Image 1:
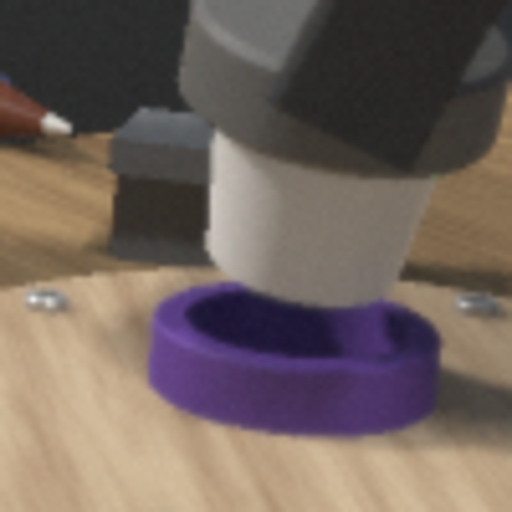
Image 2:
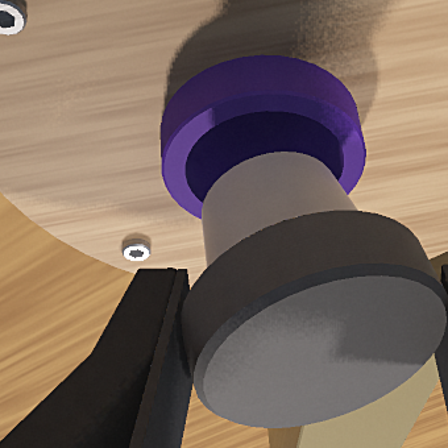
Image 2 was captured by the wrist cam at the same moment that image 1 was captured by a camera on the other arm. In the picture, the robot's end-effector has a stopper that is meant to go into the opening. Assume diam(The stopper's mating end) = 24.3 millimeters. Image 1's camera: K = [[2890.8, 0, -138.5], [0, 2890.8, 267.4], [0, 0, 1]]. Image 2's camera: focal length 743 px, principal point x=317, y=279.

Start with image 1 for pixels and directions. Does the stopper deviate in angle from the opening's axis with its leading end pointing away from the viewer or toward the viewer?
Away
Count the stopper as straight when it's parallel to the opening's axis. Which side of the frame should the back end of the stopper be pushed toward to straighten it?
Left
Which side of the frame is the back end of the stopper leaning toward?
Right
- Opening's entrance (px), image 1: x=296, y=322
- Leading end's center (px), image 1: x=302, y=260
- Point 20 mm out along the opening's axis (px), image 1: x=313, y=146
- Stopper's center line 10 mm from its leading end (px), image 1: x=320, y=178
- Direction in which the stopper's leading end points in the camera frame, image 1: [-0.13, 0.88, 0.45]
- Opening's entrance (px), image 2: x=265, y=170
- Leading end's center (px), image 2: x=270, y=206
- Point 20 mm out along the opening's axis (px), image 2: x=279, y=277
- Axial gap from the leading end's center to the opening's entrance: 7.1 mm
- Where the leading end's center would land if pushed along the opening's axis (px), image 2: x=265, y=170
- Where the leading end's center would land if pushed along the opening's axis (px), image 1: x=296, y=322
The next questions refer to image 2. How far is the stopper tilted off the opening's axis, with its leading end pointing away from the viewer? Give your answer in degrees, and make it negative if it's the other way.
4.7
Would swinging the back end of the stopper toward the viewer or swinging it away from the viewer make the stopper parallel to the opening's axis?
Away
